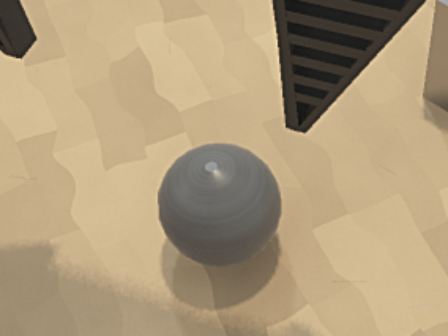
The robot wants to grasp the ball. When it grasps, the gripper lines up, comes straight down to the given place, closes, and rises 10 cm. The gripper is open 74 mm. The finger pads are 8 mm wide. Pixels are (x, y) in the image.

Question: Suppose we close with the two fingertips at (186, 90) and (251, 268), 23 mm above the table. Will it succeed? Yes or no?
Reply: Yes
